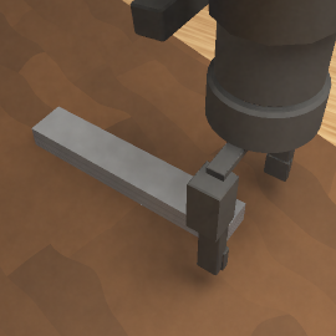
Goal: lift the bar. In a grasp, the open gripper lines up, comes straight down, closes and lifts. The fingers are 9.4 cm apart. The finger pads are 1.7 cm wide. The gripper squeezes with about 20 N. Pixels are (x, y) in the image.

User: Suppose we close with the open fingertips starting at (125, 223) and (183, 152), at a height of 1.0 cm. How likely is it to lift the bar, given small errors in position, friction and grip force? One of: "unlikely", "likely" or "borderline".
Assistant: likely
